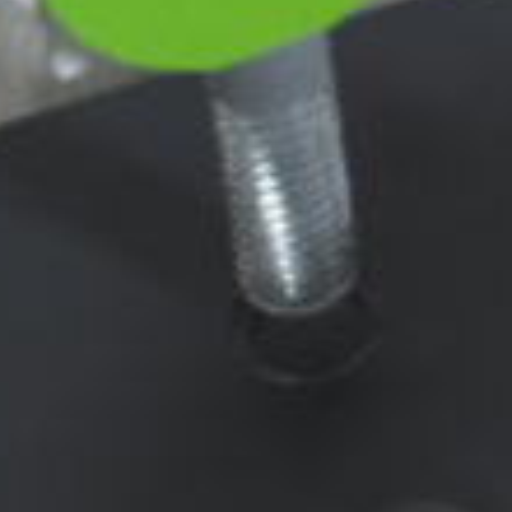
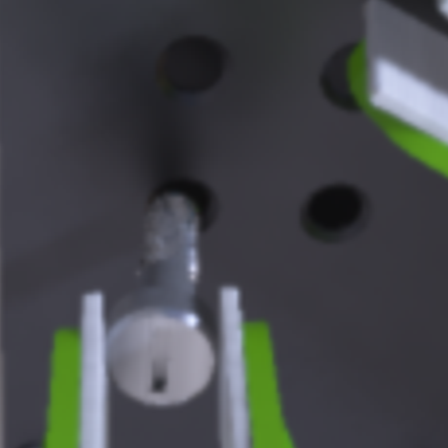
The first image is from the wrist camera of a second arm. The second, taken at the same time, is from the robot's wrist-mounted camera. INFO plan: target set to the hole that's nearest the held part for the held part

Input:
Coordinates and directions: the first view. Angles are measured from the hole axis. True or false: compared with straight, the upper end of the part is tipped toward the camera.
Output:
False
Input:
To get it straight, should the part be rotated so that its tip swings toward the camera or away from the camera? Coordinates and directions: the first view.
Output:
Away from the camera
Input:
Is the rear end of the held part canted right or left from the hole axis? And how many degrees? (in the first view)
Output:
right, 4°
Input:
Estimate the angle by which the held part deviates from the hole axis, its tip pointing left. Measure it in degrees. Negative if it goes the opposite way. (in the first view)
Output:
+4
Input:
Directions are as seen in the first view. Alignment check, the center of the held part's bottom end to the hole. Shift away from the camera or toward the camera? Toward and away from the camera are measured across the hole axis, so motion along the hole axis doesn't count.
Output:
toward
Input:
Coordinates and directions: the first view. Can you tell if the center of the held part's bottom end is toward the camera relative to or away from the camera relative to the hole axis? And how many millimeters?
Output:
away, 1.7 mm
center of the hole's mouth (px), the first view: [308, 319]
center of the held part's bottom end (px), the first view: [299, 278]
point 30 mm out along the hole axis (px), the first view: [229, 7]
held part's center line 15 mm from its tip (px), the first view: [275, 112]
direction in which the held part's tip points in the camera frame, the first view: [-0.05, 0.76, 0.65]
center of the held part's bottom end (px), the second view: [172, 216]
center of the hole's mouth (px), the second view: [182, 208]
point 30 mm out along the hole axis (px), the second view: [190, 338]
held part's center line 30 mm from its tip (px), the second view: [162, 332]
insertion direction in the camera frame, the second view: [-0.01, -0.66, 0.75]
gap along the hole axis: 2.5 mm
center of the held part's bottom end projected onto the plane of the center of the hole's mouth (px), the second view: [171, 206]
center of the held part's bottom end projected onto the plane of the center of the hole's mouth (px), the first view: [305, 301]
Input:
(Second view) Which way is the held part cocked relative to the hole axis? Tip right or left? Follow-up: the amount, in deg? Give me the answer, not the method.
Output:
right, 4°
